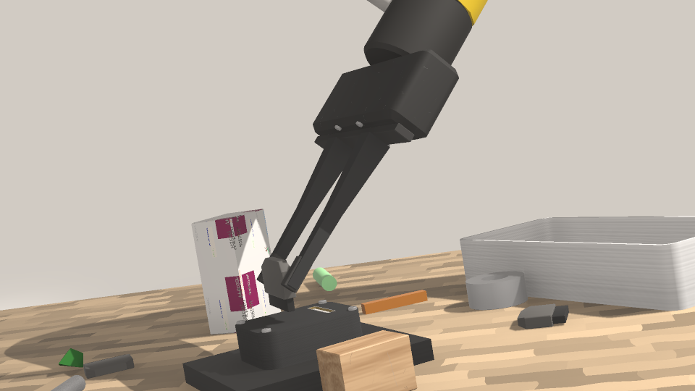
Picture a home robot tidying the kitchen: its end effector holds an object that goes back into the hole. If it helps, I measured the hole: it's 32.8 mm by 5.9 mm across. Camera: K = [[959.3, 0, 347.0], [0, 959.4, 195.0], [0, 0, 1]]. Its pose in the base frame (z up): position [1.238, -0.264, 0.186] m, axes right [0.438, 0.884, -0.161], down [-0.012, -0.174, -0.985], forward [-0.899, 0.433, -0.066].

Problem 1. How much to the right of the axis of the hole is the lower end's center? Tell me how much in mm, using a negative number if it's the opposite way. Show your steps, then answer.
Lower end at (282, 307), hole at (321, 309)
Gap along the axis ≈ 7.6 mm
Pushed straight in, it lands at (284, 318)
Its miss has a component of 38.2 px to the left
Scale that way ≈ 1.48 px/mm
Offset = 38.2 / 1.48 = 25.8 mm
Final answer: -25.8
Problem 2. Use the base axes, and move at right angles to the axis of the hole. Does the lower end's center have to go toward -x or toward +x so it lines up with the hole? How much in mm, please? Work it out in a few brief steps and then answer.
Move to the right ≈ 25.7 mm, along [0.37, 0.93, 0.00]
Move further from the camera ≈ 9.9 mm, along [-0.93, 0.37, 0.00]
x: 25.7 × 0.37 + 9.9 × -0.93 = 0.3 mm
Final answer: +x, 0.3 mm
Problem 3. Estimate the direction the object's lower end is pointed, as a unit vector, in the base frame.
[-0.06, 0.00, -1.00]
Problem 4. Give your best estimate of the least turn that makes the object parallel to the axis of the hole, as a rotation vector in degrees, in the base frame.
[0, -3, 0]
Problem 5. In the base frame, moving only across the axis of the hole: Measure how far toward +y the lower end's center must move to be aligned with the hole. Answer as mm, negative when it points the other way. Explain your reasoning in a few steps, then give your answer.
Move to the right ≈ 25.7 mm, along [0.37, 0.93, 0.00]
Move further from the camera ≈ 9.9 mm, along [-0.93, 0.37, 0.00]
y: 25.7 × 0.93 + 9.9 × 0.37 = 27.6 mm
Final answer: +27.6
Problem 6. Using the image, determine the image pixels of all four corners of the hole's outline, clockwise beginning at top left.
(307, 308), (315, 306), (335, 310), (327, 312)
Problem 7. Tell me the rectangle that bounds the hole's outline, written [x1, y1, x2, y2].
[307, 306, 335, 312]
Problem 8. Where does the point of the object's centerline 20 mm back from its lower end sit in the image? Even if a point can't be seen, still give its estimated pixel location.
(278, 278)
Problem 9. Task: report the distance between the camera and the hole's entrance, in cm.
65.8 cm
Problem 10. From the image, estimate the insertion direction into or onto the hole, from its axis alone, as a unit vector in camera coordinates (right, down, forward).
[0.16, 0.98, 0.07]
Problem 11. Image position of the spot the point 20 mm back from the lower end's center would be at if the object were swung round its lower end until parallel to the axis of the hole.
(277, 278)
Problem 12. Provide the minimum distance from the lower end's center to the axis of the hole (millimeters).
27.6 mm
